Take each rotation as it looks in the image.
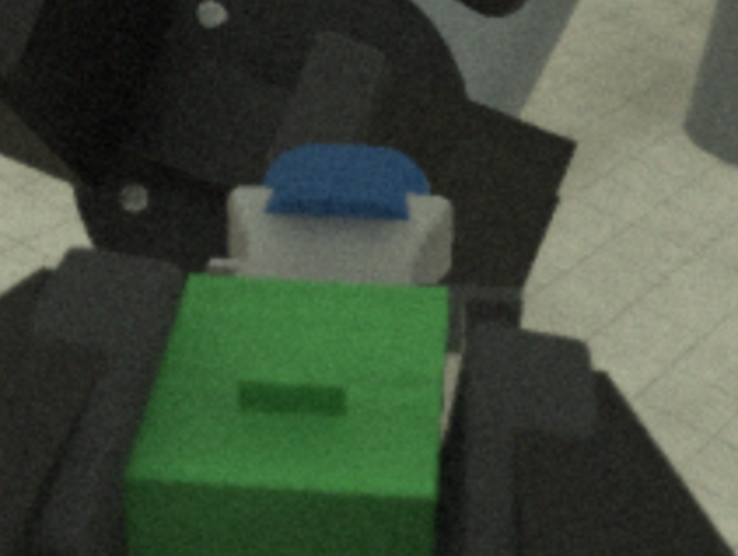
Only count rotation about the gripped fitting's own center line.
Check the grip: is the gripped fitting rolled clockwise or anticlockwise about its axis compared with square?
anticlockwise
